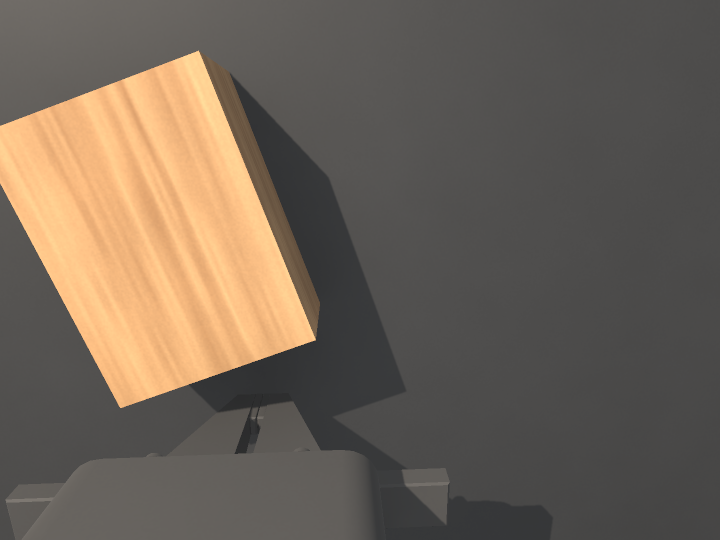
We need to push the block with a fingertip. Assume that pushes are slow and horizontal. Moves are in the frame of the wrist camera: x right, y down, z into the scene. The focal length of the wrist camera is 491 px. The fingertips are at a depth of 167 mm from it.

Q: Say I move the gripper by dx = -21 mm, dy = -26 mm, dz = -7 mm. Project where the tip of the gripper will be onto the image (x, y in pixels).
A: [194, 328]

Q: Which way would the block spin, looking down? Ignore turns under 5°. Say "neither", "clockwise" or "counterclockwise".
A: clockwise
